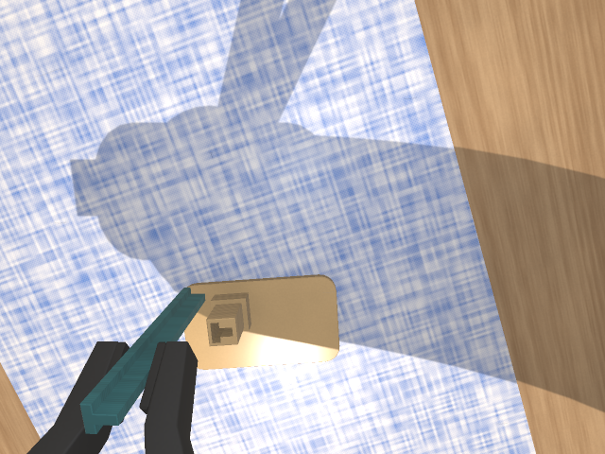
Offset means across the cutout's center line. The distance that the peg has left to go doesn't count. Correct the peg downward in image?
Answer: Yes

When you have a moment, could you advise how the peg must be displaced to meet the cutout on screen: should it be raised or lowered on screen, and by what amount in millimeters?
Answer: Lowered, 18.4 mm

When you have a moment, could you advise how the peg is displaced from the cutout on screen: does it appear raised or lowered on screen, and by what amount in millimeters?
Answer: Raised, 18.4 mm

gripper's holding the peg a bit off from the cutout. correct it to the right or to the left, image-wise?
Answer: to the right

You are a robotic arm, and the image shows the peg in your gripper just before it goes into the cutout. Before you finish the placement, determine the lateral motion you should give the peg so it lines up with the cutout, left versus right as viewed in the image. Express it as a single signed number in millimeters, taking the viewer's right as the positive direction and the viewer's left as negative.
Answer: +7.0 mm

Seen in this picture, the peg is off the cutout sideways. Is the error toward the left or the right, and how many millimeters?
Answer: Toward the left, 7.0 mm

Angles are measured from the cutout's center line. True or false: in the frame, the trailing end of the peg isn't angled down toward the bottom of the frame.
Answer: False

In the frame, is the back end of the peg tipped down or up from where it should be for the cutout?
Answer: down

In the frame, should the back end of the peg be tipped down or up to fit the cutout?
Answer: up

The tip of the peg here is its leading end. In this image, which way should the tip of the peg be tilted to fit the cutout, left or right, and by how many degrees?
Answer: Left, 3 degrees

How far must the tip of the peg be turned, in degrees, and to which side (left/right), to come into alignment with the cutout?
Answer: 3 degrees, left
